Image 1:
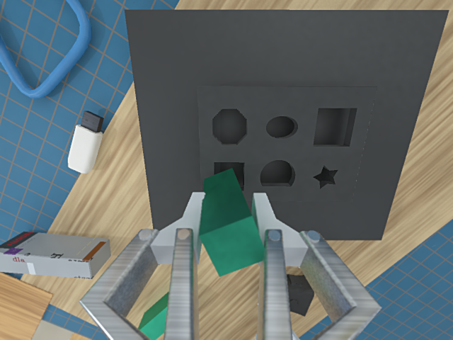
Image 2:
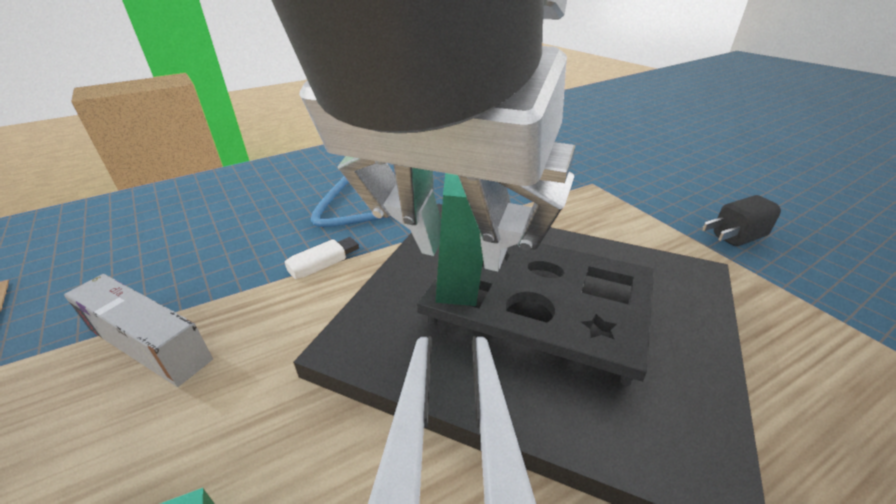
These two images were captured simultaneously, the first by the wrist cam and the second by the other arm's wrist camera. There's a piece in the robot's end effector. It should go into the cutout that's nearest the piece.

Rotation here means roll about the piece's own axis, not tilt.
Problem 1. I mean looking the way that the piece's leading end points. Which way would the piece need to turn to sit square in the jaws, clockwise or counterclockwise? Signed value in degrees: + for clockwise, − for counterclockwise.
21
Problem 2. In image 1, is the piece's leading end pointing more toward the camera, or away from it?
Away
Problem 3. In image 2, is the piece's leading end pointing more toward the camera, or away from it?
Away
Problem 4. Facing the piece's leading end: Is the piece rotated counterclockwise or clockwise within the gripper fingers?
Clockwise
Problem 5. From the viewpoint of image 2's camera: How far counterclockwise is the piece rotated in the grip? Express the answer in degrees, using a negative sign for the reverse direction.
21
